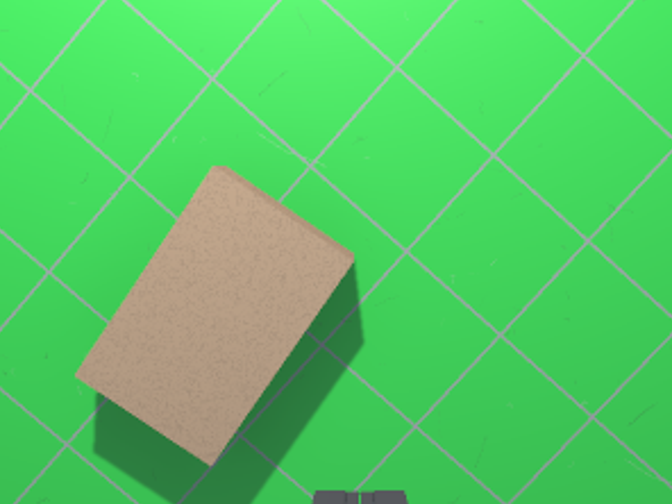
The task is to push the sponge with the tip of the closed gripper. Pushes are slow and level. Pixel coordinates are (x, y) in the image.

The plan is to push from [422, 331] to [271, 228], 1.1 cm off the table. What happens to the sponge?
It slides, and turns counterclockwise by about 30° (seen from above).
